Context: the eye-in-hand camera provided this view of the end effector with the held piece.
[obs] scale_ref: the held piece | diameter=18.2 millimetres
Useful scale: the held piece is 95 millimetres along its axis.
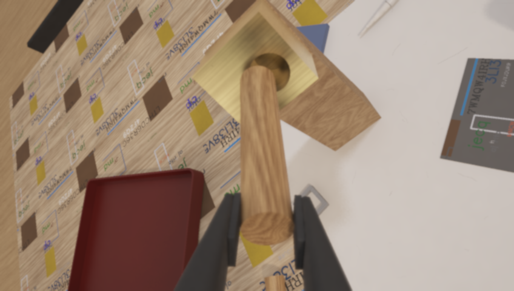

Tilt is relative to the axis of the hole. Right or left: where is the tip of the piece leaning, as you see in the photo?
left

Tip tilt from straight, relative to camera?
12° toward the camera.

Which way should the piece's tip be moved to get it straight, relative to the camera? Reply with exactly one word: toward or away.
away

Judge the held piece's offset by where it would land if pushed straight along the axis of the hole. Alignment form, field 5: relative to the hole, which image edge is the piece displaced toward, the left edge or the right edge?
Left edge

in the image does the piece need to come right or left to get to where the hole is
right

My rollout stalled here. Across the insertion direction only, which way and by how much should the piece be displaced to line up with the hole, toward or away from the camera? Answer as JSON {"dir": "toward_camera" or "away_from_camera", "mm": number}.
{"dir": "toward_camera", "mm": 2.4}

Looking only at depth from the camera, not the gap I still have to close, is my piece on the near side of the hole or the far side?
It's on the far side.

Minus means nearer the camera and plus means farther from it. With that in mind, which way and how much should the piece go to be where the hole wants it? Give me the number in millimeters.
-2.4 mm
